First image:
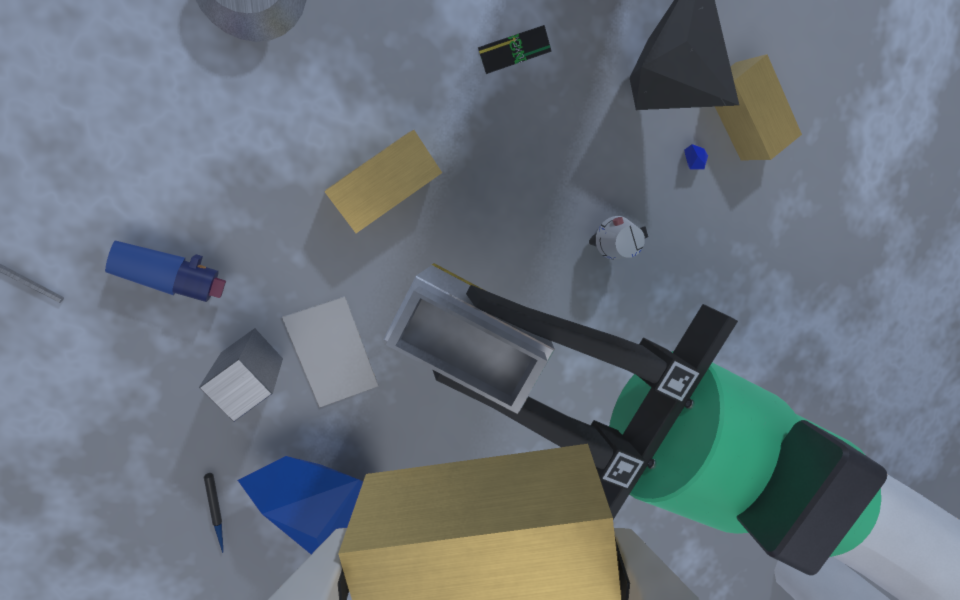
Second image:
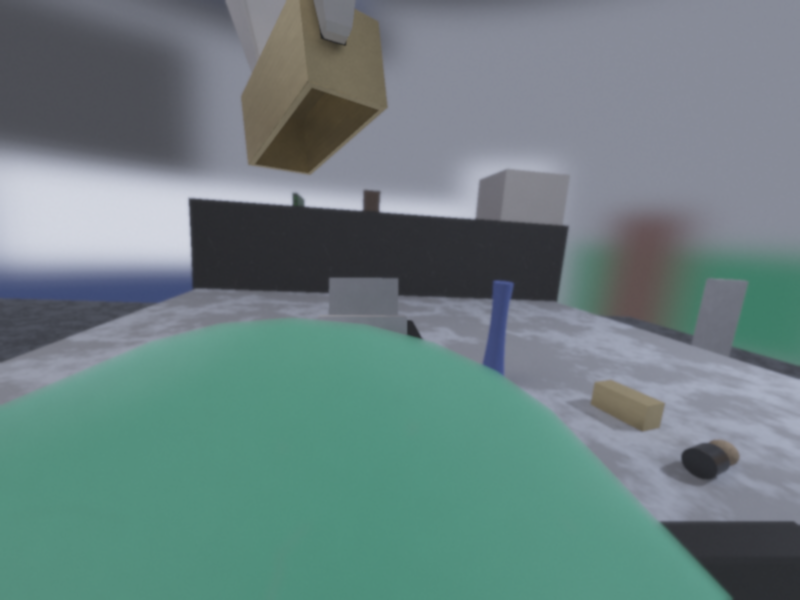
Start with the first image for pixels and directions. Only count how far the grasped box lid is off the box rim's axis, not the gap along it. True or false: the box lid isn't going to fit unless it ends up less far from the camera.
True
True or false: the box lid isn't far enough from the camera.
False
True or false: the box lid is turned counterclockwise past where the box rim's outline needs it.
True
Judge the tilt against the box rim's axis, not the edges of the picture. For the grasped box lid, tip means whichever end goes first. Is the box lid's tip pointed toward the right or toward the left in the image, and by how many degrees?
Toward the left, 3°
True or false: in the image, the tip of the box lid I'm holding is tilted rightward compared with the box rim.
False
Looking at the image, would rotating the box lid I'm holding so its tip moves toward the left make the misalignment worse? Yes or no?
Yes
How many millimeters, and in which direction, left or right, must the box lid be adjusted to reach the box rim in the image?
12.4 mm, left
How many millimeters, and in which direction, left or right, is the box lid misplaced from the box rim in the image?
12.4 mm, right
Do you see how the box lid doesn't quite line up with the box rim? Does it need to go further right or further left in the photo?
It needs to go further left.
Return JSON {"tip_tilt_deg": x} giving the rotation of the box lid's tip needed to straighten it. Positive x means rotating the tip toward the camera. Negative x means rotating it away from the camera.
{"tip_tilt_deg": -8}
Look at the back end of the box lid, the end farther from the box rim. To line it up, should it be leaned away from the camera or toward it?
Toward it
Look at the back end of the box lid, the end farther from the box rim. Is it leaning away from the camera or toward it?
Away
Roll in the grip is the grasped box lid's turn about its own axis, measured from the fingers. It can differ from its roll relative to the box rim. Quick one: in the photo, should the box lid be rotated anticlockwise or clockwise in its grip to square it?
It should be rotated clockwise in its grip.
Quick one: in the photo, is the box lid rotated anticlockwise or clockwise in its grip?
It's rotated anticlockwise in its grip.
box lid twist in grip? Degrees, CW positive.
-9°
